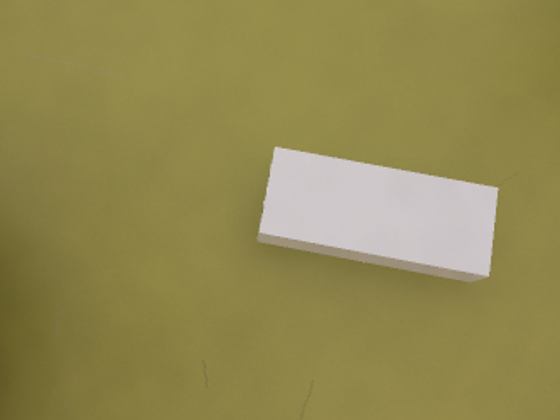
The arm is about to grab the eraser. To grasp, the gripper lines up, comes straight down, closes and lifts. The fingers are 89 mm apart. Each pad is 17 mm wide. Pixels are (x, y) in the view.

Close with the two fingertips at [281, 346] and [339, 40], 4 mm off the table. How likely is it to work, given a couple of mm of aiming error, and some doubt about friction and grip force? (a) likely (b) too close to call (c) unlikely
a
